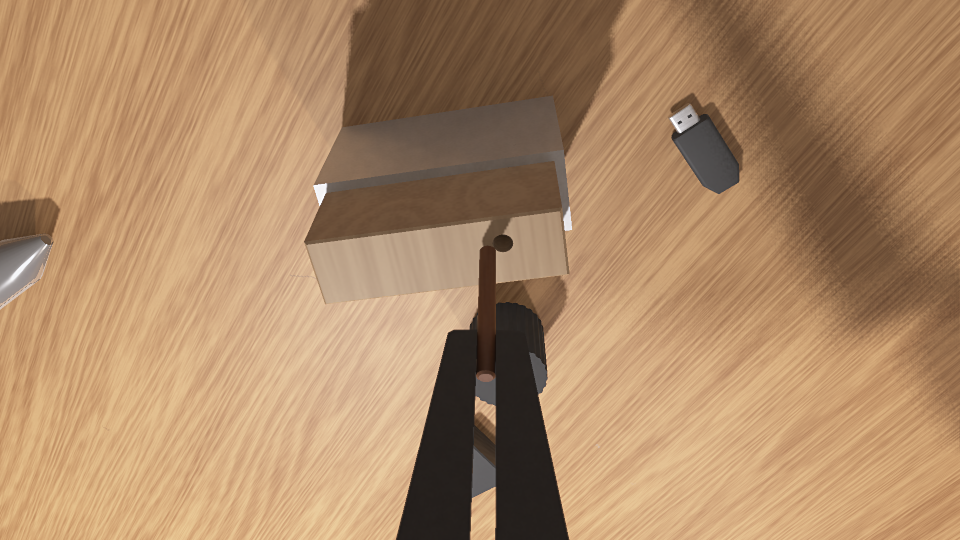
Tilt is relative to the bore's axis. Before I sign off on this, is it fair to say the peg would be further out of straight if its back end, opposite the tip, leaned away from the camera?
Yes

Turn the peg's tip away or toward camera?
away

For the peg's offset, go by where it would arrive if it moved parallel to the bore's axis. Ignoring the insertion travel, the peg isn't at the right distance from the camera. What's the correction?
Bring it closer to the camera.

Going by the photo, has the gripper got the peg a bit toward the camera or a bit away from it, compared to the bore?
A bit away from the camera, 1.0 mm.

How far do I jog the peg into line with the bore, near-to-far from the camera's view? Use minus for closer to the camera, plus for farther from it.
-1.0 mm

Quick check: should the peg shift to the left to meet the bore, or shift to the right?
It should shift to the right.

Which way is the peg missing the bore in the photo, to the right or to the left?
It's missing it to the left.

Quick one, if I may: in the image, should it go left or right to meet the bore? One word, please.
right
